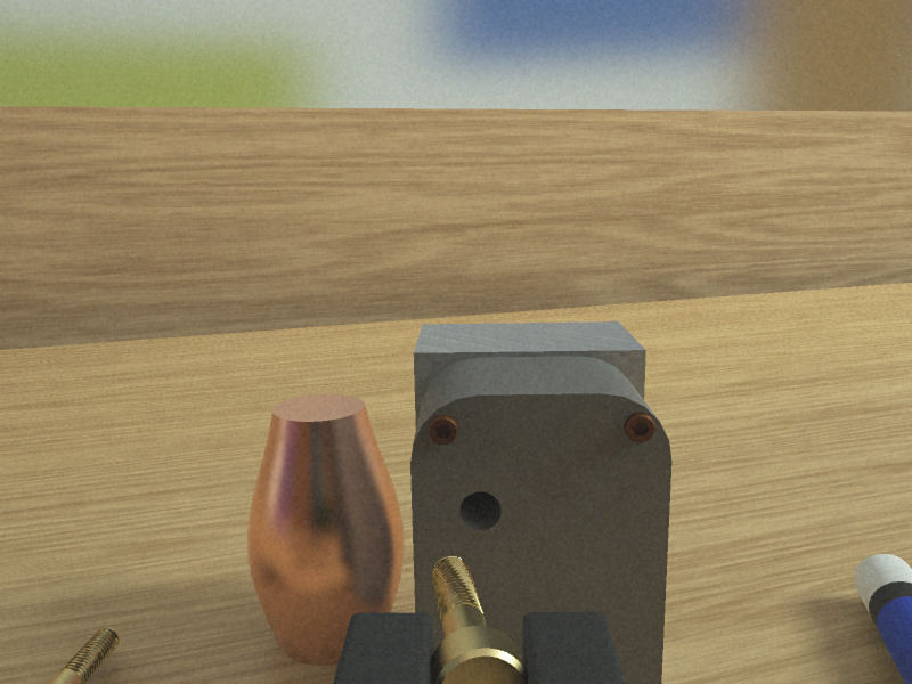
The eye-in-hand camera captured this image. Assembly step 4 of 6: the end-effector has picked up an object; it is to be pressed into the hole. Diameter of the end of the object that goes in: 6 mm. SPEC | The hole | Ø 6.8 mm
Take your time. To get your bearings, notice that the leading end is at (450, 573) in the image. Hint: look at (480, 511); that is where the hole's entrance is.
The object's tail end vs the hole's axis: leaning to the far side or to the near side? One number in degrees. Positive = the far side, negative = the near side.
-5
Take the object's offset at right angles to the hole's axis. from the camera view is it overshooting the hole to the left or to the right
to the left
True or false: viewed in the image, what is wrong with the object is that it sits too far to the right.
False
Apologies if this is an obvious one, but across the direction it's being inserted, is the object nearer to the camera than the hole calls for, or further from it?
further
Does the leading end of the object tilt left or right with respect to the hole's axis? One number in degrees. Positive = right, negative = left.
-8
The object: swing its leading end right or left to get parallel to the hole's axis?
right
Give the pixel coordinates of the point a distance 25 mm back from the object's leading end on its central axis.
(472, 660)
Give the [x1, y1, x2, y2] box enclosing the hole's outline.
[459, 491, 501, 530]
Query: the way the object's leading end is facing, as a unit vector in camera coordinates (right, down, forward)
[-0.12, -0.13, 0.98]
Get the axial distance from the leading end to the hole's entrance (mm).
8.5 mm
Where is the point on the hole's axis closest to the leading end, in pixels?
(481, 535)
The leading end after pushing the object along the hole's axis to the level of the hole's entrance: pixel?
(452, 547)
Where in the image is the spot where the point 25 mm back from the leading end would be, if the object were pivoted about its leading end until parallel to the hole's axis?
(445, 676)
